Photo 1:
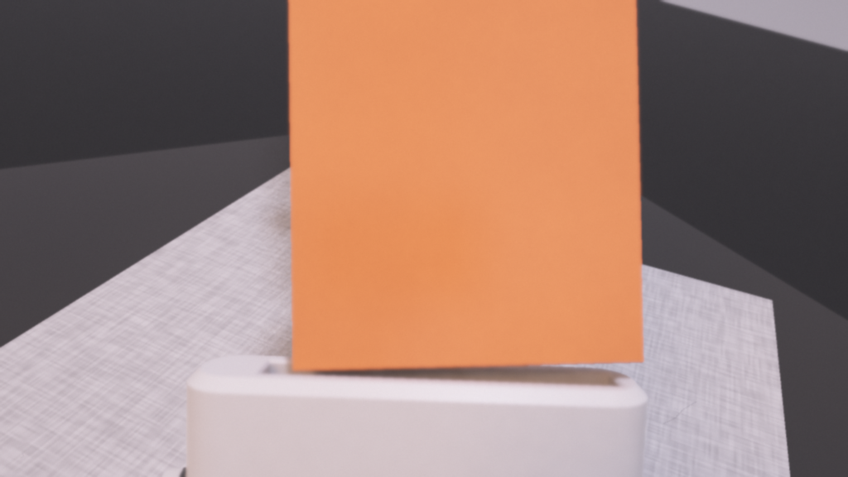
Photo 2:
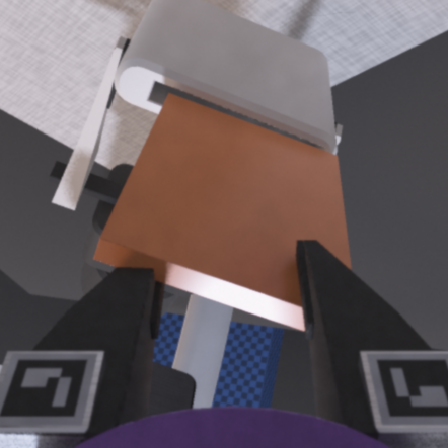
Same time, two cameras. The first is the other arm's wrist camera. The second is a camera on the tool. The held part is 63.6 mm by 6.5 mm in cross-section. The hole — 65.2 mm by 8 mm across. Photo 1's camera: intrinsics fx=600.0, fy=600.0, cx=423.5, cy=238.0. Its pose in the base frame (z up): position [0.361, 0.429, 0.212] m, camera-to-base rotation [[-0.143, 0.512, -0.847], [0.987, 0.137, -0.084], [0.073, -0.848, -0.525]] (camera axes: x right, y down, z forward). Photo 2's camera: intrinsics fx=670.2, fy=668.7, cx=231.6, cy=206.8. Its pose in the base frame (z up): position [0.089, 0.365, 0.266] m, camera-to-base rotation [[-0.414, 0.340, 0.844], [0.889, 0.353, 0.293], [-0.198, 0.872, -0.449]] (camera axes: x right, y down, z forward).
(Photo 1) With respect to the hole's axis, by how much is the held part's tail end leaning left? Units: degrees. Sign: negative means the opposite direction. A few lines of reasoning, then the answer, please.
Leading end at (468, 363)
50 mm back along its center line: (464, 95)
If it were straight, that would be at (480, 90)
The difference has a component of 15.4 px left
At about 5.46 px/mm, that's 15.4 / 5.46 = 2.8 mm
Its tail end leans asin(2.8 / 50) = 3° that way, so its leading end points right
Answer: 3

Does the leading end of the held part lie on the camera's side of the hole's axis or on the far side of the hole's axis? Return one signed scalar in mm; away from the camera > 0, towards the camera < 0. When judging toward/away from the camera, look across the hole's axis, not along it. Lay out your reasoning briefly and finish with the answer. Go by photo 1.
Photo 1: leading end at (468, 363), hole at (440, 372)
Photo 2: leading end at (251, 132), hole at (237, 124)
Let g be the gap along the axis, d the offset away from photo 1's camera, and s the offset to the right in photo 1
s ≈ 5.1 mm
In photo 1 it looks 1.9 mm out along the axis: 0.96 g + 0.29 d - 0.01 s = 1.9
In photo 2 it looks 2.0 mm out along the axis: 0.49 g - 0.83 d + 0.29 s = 2.0
Solving: g = 1.9 mm, d = 0.5 mm
Answer: 0.5

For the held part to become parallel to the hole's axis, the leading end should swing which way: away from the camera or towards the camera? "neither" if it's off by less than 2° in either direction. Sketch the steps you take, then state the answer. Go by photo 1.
If it were straight, the held part would be seen about 74° from end-on
It's seen about 79° from end-on
Its tail end leans 79 - 74 = 5° away from the camera, so its leading end points towards the camera
Answer: away

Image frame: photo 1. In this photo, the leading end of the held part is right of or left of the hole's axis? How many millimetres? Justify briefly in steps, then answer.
Leading end at (468, 363), hole at (440, 372)
Gap along the axis ≈ 1.9 mm
Pushed straight in, it lands at (468, 373)
Its miss has a component of 27.7 px right
Scale that way ≈ 5.39 px/mm
Offset = 27.7 / 5.39 = 5.1 mm
Answer: 5.1 mm right

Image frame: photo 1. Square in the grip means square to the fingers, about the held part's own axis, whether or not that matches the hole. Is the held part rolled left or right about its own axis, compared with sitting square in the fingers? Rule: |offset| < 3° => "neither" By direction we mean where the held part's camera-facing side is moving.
left

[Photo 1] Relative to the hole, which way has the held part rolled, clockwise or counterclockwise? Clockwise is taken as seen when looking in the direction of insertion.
counterclockwise
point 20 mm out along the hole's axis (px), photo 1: (444, 265)
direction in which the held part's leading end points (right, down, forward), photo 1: [0.01, 1.00, -0.02]
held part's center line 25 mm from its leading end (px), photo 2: (246, 163)
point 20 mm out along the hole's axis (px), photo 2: (233, 153)
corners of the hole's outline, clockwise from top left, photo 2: (154, 81), (325, 148), (315, 165), (147, 100)
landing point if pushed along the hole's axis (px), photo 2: (251, 129)

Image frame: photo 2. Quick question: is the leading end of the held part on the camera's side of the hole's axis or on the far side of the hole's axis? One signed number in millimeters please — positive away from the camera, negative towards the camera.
1.4

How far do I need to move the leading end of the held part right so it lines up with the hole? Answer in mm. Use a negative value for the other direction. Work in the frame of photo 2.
-5.0

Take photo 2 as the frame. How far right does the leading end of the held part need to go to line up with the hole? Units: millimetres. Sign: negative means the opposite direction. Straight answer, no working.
-5.0

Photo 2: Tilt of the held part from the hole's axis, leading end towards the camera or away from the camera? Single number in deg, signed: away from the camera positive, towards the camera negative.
6
